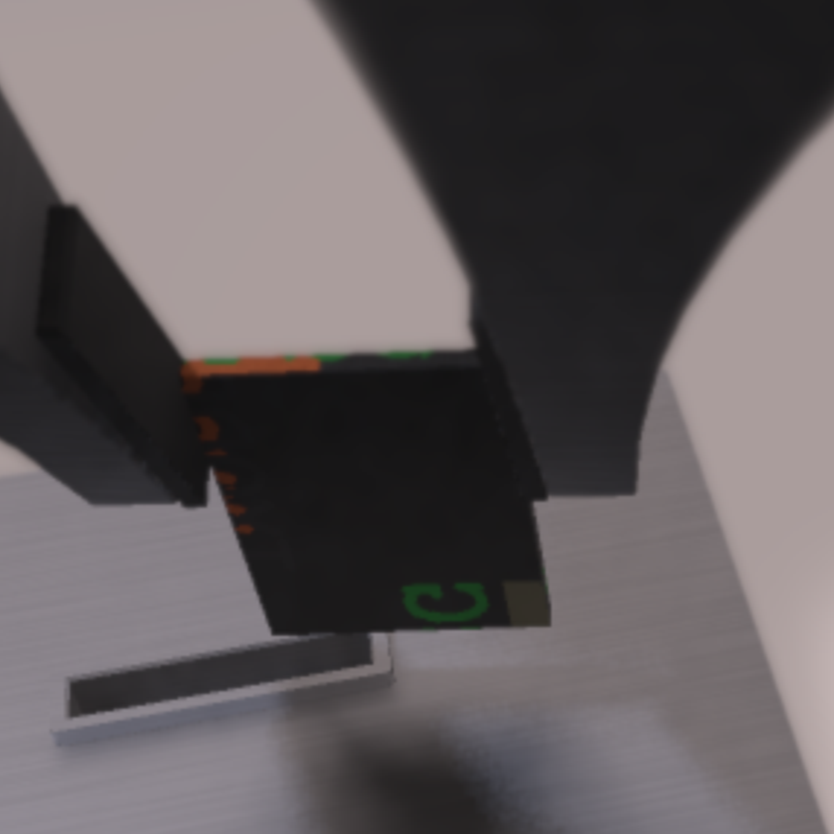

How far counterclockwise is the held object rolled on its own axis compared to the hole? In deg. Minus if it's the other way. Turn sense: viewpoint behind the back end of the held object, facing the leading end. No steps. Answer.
-12
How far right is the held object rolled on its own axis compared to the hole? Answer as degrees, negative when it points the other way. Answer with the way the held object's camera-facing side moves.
-12
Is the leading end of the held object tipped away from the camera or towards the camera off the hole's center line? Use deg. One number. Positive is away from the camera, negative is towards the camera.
+7
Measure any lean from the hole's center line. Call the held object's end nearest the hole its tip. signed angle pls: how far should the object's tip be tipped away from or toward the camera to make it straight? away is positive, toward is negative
-7°
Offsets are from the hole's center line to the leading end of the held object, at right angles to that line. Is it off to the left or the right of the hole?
right
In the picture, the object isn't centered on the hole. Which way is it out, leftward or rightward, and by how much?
Rightward, 17 mm
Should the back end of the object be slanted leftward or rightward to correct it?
It should be slanted rightward.
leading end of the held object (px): (412, 623)
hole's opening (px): (220, 670)
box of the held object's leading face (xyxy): [272, 608, 551, 637]
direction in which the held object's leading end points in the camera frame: [0.05, 0.64, 0.77]
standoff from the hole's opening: 5 mm
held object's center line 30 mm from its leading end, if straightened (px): (360, 345)
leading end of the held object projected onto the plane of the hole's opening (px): (420, 664)
